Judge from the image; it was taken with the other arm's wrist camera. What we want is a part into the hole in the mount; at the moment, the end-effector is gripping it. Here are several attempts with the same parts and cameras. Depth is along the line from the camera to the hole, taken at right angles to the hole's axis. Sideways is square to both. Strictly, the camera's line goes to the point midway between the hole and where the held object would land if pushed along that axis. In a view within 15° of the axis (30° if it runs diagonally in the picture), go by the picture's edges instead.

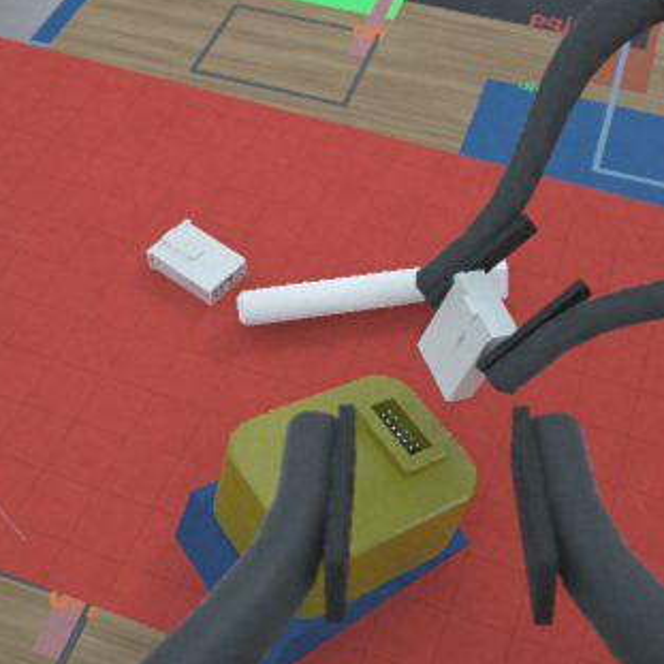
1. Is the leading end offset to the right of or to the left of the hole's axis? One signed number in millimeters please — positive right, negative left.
4
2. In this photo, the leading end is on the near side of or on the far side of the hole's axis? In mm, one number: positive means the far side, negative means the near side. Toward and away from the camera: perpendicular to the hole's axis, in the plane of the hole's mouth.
3
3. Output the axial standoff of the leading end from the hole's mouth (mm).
21 mm

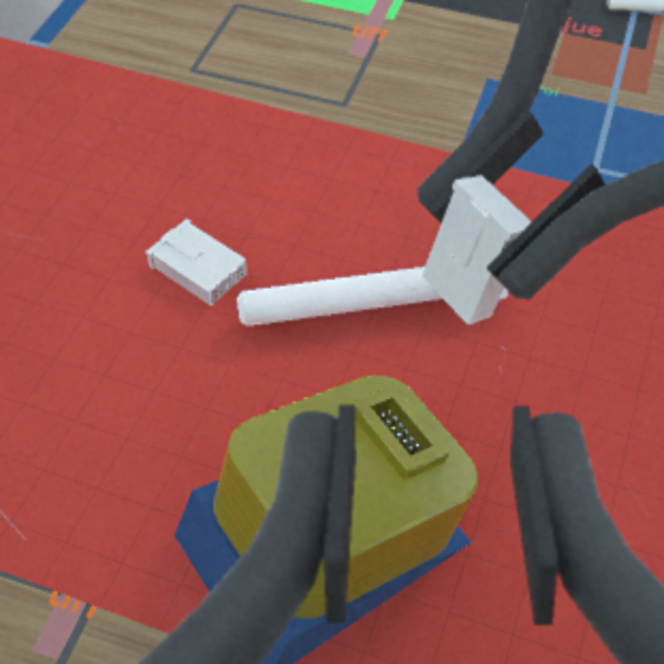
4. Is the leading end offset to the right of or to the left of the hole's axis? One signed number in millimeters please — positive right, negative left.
0
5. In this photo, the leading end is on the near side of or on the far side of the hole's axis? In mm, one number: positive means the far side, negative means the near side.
0
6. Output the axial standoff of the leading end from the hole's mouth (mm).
48 mm

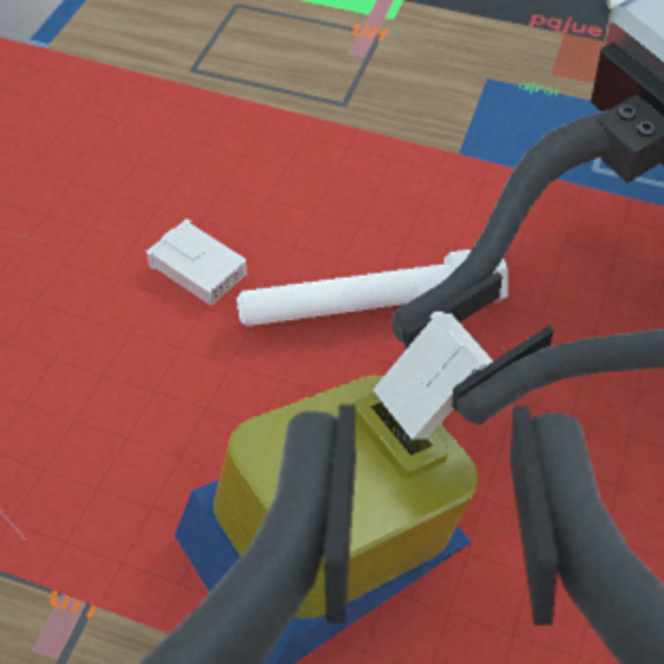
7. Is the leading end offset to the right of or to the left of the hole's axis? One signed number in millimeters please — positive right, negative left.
-2
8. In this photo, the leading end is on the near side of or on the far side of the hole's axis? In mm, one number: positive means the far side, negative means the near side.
2
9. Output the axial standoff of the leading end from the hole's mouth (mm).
2 mm

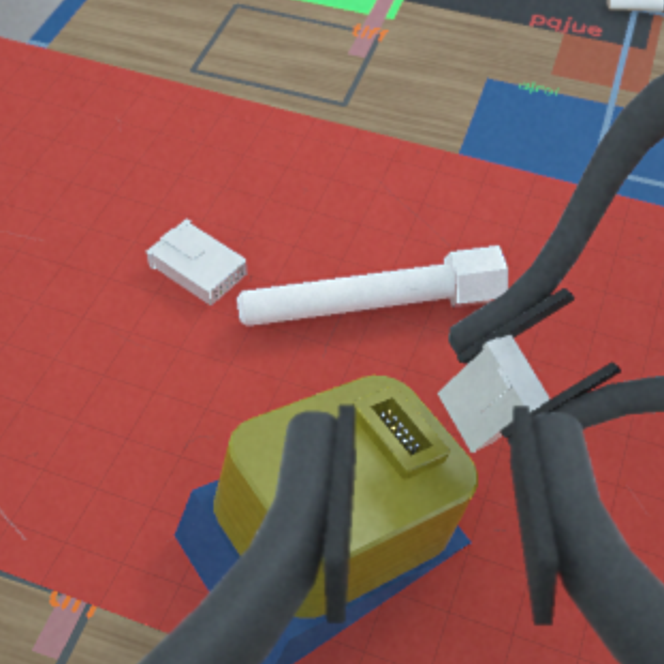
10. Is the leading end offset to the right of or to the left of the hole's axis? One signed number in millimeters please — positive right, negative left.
14
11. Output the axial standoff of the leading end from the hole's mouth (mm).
9 mm

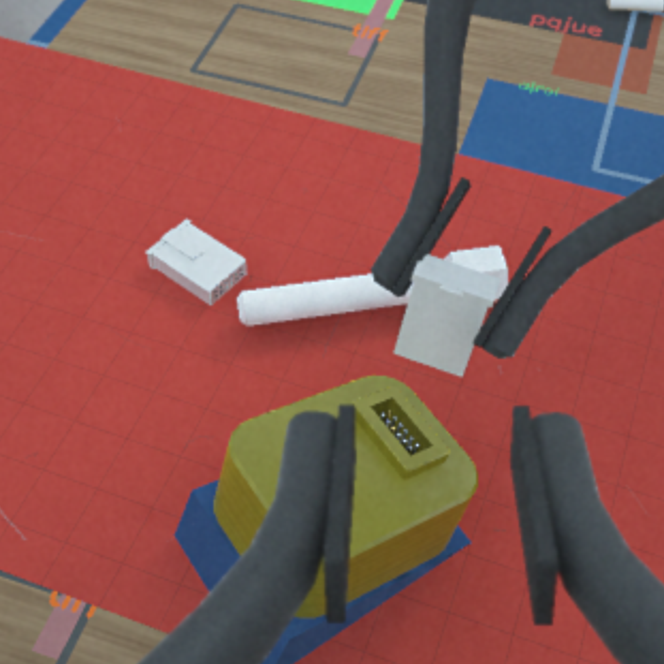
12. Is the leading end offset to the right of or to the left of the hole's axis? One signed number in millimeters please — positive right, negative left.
0
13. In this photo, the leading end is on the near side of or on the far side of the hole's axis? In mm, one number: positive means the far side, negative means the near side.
0
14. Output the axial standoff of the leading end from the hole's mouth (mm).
28 mm

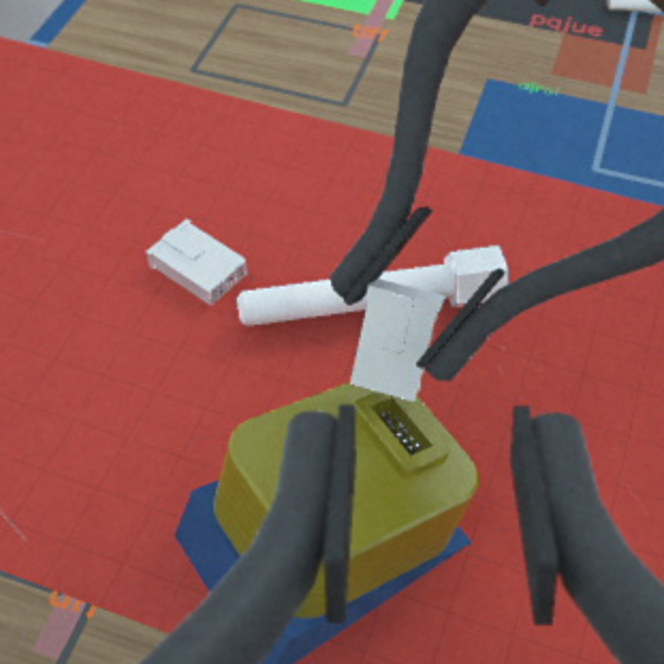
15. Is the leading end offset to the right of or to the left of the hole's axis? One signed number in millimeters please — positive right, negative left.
-8
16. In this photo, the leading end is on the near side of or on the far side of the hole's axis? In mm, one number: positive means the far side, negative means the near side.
6
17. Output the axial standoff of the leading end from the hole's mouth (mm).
4 mm

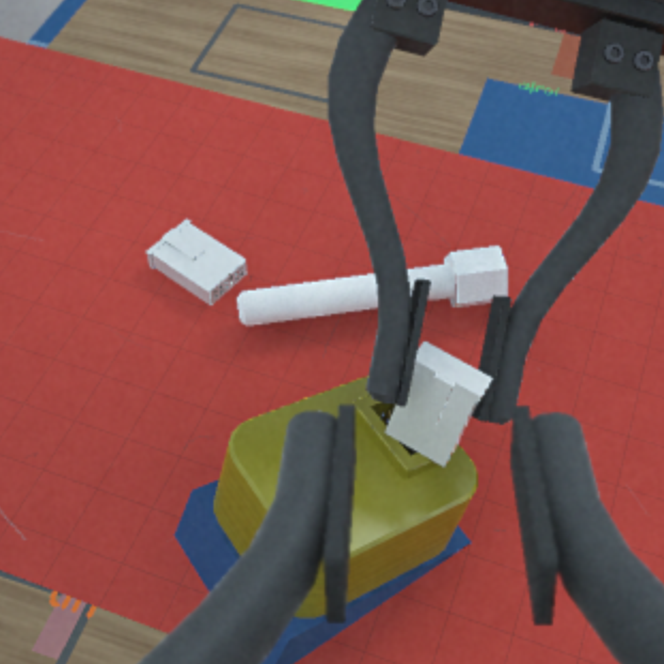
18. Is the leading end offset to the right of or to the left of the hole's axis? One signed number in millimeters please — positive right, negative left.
6
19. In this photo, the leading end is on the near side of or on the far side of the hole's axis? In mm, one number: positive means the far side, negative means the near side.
-3
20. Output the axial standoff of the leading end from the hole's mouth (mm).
0 mm

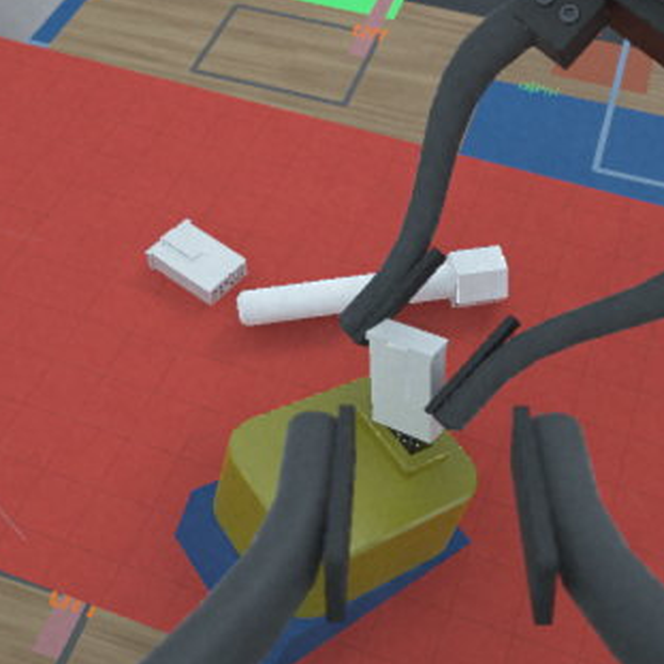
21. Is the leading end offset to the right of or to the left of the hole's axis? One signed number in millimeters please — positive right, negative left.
2
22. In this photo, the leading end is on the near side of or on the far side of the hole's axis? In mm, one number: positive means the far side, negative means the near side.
-2
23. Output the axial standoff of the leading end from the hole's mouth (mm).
3 mm
